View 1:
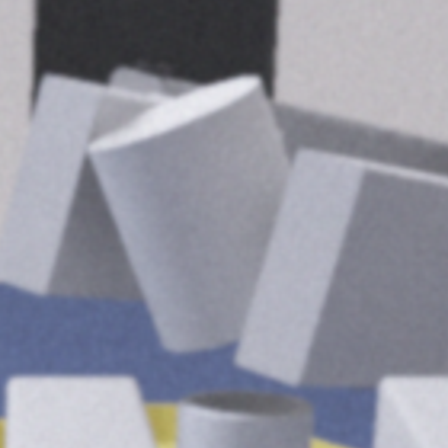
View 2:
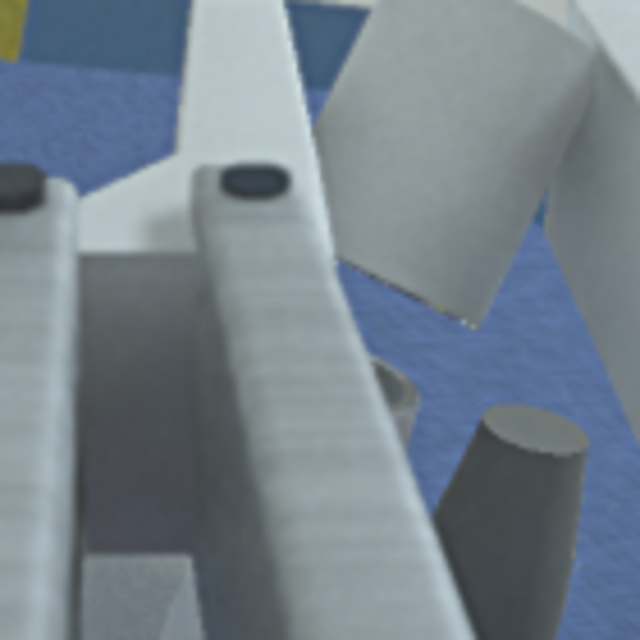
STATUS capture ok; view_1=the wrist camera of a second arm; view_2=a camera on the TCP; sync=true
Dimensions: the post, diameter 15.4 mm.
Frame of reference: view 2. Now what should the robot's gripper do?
Tilt the gripped piece's back end 13 deg left and 19 deg closer to the camera, pivoting on its lower end. Move the gripped piece 1.0 mm left and 0.7 mm farther from the camera. Then push it straight on.
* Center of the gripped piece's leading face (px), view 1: [248, 316]
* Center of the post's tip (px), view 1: [246, 403]
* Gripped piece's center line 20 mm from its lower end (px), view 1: [187, 152]
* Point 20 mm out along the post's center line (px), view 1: [255, 228]
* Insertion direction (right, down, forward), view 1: [-0.01, 0.97, 0.25]
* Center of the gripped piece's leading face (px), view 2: [371, 277]
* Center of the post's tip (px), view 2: [334, 376]
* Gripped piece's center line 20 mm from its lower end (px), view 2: [475, 66]
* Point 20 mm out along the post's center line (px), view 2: [386, 159]
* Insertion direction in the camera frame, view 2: [-0.18, 0.95, 0.24]
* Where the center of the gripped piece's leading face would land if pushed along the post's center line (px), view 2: [345, 382]
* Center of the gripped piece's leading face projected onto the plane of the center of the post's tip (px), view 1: [243, 401]
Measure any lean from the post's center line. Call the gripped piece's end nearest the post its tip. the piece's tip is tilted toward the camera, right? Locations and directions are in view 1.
no
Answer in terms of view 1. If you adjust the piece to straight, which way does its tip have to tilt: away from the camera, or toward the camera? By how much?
Toward the camera, 5 degrees
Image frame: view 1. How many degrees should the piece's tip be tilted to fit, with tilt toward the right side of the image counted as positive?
-22°
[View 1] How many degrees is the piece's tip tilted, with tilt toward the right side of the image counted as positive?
22°
